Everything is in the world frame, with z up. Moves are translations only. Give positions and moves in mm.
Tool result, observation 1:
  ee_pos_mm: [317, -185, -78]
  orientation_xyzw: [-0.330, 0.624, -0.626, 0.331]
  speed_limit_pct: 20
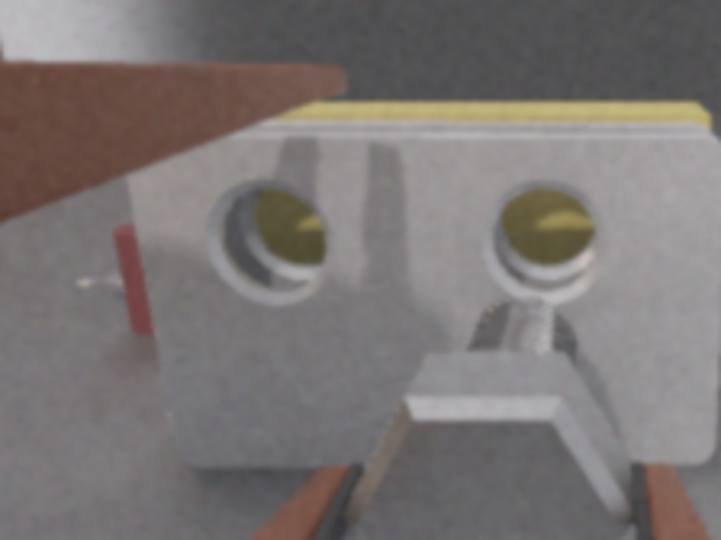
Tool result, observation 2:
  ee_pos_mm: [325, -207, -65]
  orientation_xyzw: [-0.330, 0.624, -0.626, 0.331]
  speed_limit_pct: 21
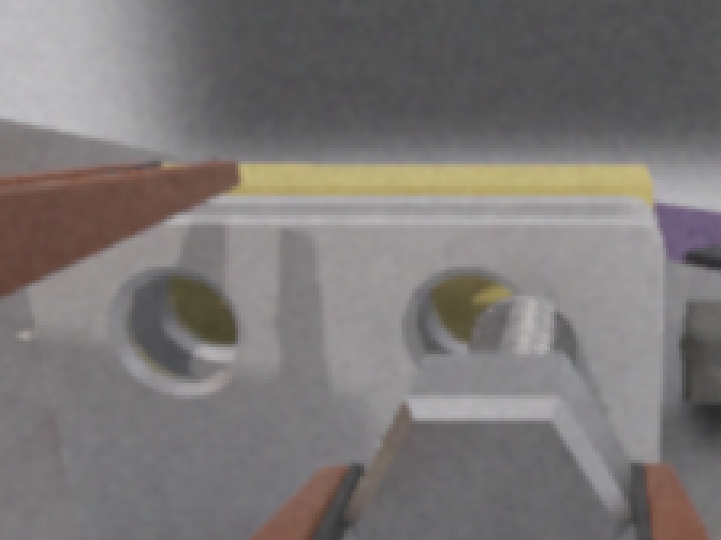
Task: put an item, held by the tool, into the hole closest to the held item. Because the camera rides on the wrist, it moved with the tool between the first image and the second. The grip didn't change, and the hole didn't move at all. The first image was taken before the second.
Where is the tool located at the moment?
[325, -207, -65]
